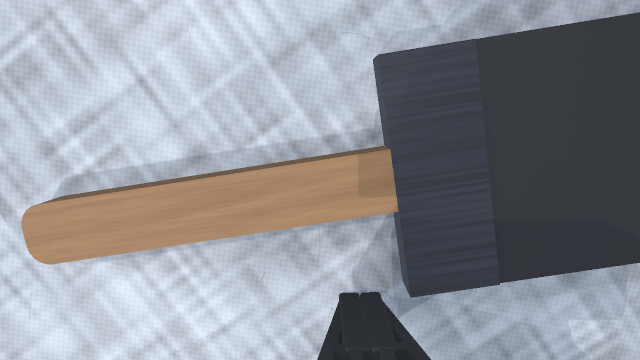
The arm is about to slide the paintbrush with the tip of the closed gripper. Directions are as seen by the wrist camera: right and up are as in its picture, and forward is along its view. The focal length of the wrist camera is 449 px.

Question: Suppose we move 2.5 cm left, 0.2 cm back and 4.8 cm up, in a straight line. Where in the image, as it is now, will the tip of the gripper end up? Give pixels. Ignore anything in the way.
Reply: [276, 165]

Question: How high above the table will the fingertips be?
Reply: 0.4 cm

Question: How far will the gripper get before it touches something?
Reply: About 2.4 cm

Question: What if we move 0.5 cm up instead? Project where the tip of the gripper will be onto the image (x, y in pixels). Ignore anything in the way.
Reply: [360, 307]

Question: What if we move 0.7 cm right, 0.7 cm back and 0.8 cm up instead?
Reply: [385, 301]
